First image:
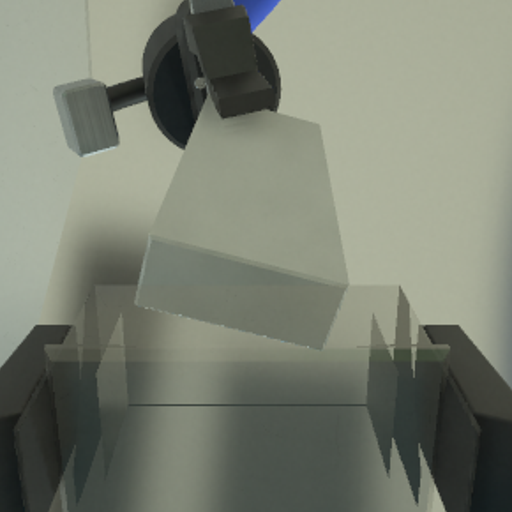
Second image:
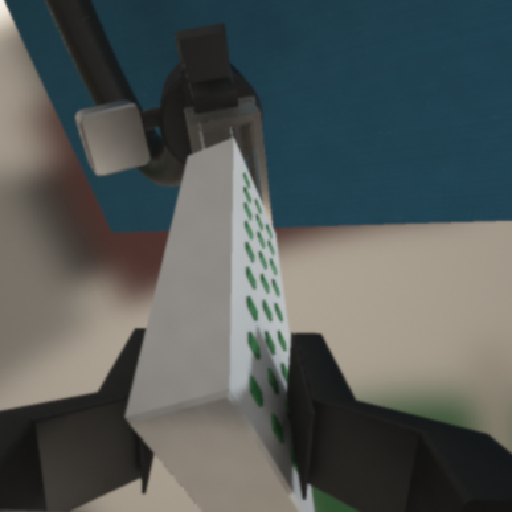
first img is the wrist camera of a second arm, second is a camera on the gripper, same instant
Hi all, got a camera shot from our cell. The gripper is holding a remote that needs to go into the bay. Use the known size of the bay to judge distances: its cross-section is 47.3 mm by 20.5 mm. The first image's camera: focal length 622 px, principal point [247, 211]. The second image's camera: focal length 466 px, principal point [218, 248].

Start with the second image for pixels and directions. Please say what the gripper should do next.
Swing the remote's rear end 7° right, pivoting on its leading end. Roll it 15° clockwise, as seen from its rear end. Move the remote 2.0 mm right and 2.1 mm to the far side. Then guide it straight in.

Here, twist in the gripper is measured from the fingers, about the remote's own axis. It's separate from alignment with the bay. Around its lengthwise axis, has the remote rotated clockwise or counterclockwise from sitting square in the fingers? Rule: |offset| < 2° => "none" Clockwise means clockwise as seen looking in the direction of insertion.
Counterclockwise
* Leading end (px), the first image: [239, 296]
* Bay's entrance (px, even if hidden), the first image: [247, 354]
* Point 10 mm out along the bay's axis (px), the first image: [247, 329]
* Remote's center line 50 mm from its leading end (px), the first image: [249, 205]
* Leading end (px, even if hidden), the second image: [233, 196]
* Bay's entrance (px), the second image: [234, 181]
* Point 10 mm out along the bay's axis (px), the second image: [236, 189]
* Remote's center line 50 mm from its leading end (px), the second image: [233, 265]
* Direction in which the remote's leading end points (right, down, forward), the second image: [0.03, -0.53, 0.85]
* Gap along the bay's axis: 21.1 mm
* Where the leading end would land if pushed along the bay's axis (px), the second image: [228, 178]
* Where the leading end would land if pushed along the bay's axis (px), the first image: [238, 344]
